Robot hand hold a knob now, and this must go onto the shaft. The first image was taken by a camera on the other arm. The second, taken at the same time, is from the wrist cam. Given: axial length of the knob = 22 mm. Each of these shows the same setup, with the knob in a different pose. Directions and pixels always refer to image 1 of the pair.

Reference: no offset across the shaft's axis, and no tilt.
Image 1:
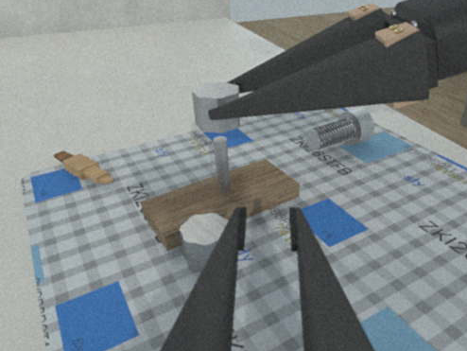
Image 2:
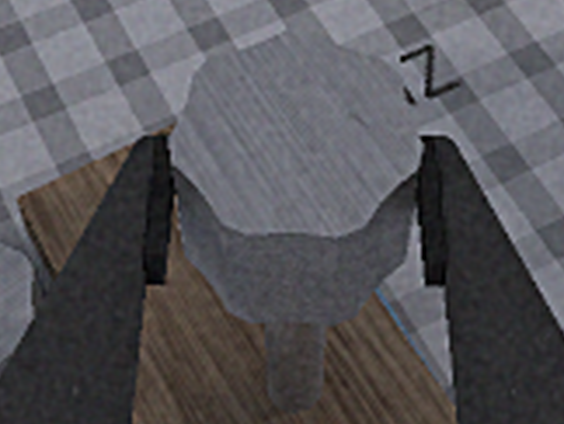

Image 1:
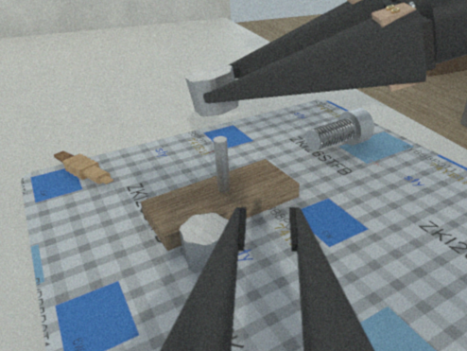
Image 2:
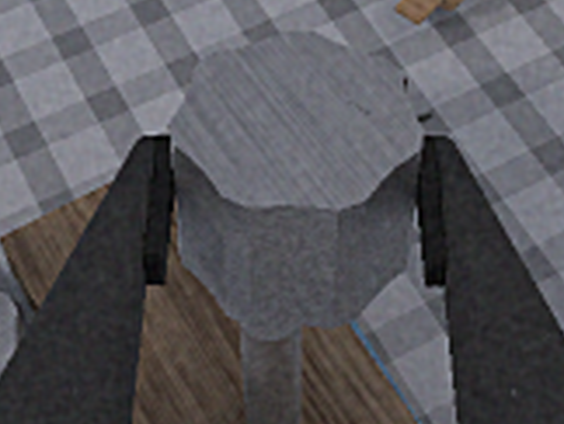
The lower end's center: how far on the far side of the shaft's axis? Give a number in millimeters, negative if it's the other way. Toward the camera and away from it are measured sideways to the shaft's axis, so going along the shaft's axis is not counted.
3.4
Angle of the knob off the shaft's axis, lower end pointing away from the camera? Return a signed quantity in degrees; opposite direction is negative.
-1.6
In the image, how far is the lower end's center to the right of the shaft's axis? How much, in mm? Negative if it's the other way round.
0.4
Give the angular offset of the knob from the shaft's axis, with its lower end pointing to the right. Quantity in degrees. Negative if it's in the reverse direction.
9.5
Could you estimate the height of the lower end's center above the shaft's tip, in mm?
21.3 mm

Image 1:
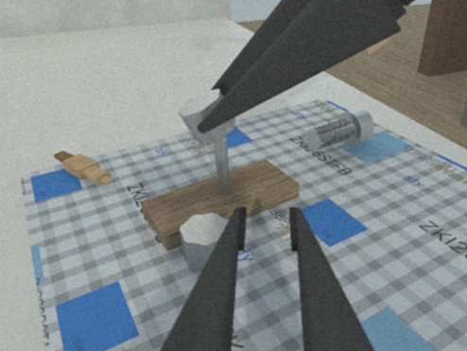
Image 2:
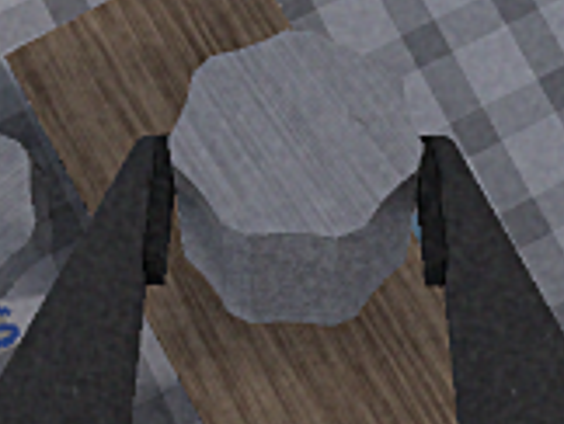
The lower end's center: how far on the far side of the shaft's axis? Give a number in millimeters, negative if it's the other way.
-1.8
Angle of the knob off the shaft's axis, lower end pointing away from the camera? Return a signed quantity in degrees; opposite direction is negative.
0.9
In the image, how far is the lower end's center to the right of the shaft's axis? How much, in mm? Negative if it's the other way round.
-1.9
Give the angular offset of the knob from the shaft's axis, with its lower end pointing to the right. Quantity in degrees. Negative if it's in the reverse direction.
23.5
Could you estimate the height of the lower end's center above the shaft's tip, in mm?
6.8 mm

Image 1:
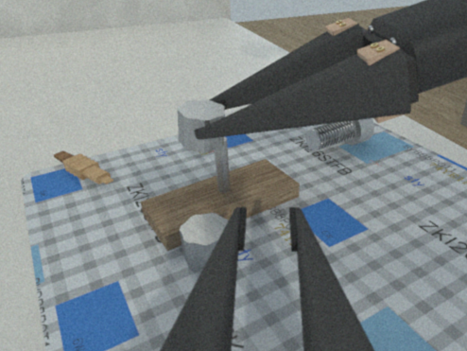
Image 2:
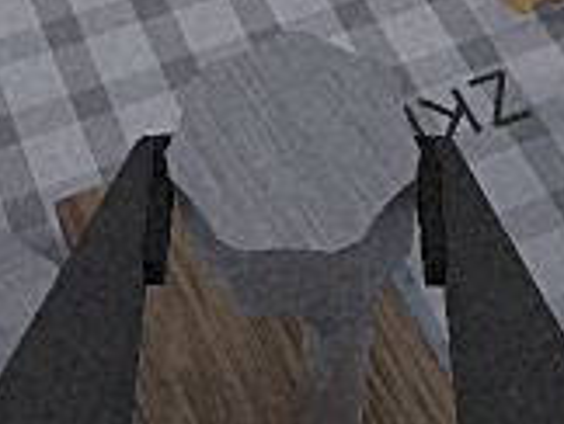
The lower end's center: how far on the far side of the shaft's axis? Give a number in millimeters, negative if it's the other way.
-4.3
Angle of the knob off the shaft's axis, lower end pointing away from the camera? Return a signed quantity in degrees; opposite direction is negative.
3.3
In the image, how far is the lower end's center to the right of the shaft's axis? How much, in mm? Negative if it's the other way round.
-11.8
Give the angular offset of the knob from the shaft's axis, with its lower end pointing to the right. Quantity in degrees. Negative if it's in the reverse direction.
-5.8
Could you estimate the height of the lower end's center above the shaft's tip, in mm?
1.8 mm

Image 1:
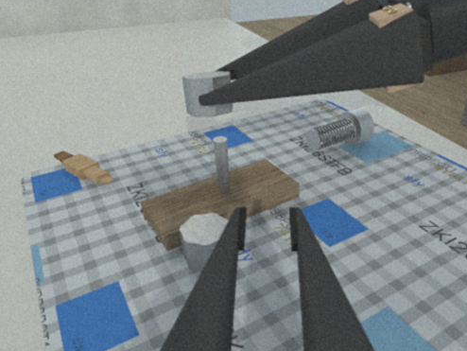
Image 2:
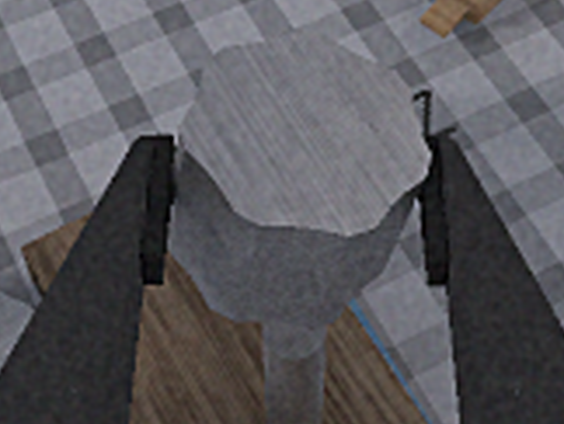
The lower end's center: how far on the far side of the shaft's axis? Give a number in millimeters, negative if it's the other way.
-2.0
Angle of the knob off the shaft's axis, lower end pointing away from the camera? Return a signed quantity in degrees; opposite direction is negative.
-10.0
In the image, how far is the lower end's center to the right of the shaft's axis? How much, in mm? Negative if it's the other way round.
-4.4
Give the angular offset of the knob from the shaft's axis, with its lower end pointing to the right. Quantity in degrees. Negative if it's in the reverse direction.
1.2
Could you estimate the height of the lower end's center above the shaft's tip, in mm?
20.8 mm
